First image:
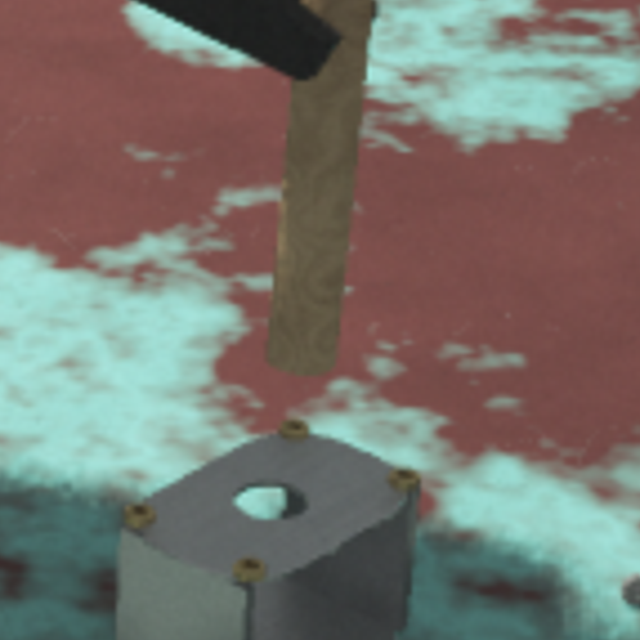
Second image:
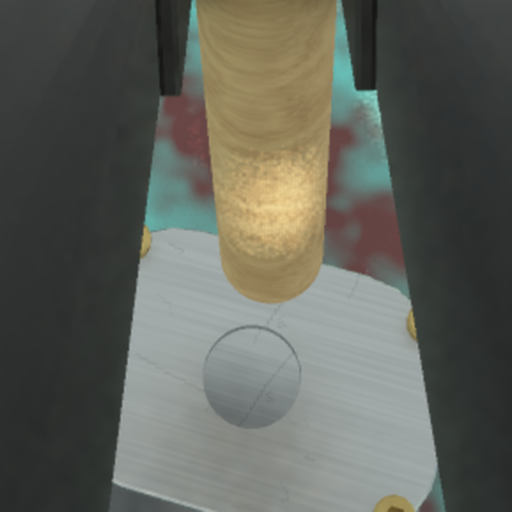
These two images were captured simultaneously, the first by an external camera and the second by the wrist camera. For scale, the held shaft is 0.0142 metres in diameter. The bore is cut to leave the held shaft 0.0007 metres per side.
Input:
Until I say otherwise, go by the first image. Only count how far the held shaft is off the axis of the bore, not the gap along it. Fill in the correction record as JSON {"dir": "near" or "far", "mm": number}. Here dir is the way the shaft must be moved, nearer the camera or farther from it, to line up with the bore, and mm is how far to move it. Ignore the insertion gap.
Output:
{"dir": "far", "mm": 3.0}
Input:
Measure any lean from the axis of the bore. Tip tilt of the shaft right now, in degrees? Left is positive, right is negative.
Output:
+2°
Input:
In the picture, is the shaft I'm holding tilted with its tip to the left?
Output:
Yes
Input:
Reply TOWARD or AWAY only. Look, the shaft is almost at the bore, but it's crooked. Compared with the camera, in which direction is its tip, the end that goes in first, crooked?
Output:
TOWARD
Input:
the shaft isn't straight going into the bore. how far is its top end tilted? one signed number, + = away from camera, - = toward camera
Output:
+3°
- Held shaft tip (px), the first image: (300, 360)
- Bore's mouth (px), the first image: (271, 500)
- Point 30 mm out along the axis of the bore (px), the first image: (280, 373)
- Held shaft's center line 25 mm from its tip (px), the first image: (312, 246)
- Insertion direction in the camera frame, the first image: [-0.01, 0.89, 0.45]
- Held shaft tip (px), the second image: (271, 252)
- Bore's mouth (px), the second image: (252, 375)
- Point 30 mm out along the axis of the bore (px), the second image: (260, 300)
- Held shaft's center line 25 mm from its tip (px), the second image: (269, 165)
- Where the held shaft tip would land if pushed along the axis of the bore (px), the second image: (260, 343)
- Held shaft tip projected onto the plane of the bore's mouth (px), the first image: (290, 508)
